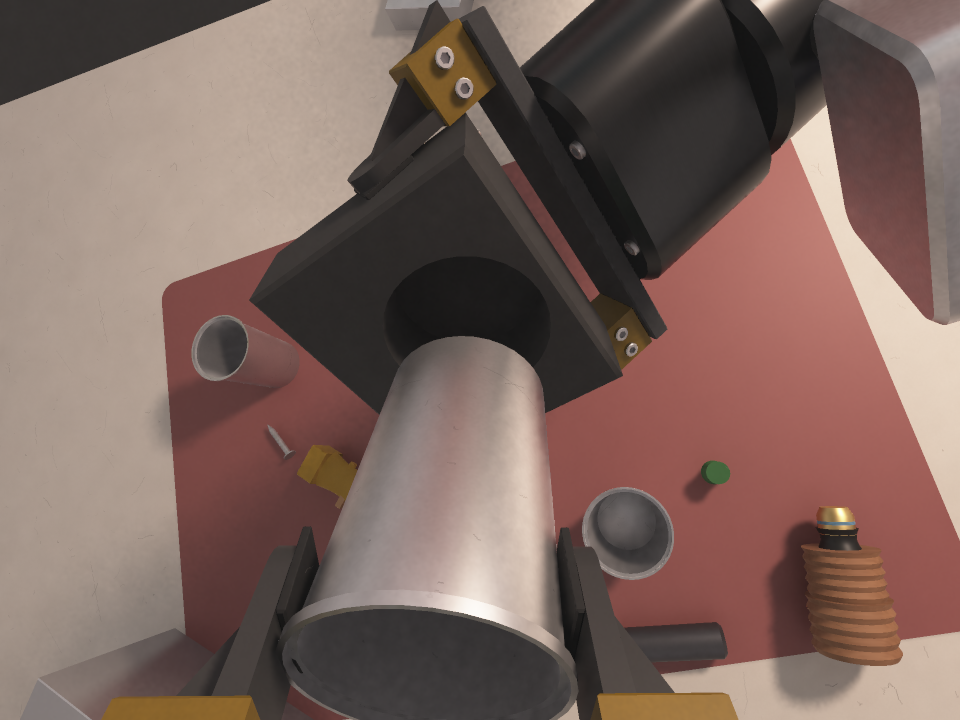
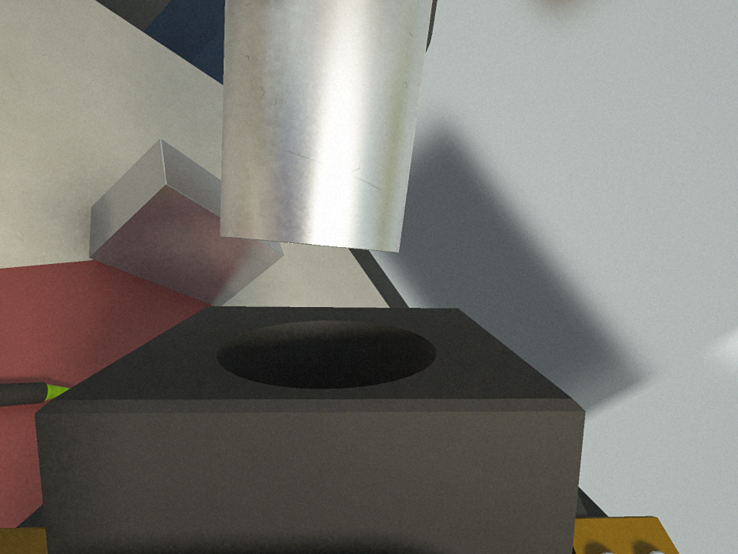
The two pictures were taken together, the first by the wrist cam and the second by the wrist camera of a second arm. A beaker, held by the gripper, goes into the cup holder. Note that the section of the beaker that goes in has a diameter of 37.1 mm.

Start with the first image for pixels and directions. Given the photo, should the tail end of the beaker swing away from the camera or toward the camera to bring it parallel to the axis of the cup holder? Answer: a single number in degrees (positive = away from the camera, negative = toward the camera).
+1
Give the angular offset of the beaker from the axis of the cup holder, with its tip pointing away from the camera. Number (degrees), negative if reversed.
+1
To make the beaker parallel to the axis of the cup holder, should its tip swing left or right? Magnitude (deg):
Left, 6°
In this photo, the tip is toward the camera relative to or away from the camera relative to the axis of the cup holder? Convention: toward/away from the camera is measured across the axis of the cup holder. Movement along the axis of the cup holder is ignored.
Away
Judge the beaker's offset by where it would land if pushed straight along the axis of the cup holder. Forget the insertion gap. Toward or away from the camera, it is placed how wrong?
Too far away from the camera
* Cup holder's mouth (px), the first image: x=467, y=331
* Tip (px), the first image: x=468, y=397
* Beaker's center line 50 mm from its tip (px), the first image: x=439, y=590
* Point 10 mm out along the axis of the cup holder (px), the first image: x=467, y=354
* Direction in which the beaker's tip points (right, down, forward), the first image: [0.08, -0.61, 0.79]
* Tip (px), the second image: x=312, y=244
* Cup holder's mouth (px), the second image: x=329, y=345
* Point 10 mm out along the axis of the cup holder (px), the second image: x=329, y=300
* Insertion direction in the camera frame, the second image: [-0.02, 0.99, 0.13]
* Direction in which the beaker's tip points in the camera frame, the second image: [-0.09, 0.99, 0.06]
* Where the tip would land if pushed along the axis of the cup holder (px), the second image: x=312, y=342
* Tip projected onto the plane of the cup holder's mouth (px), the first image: x=468, y=345
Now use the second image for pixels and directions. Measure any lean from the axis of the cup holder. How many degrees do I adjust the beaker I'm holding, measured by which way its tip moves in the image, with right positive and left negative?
4°
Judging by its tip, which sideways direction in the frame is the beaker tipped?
Left
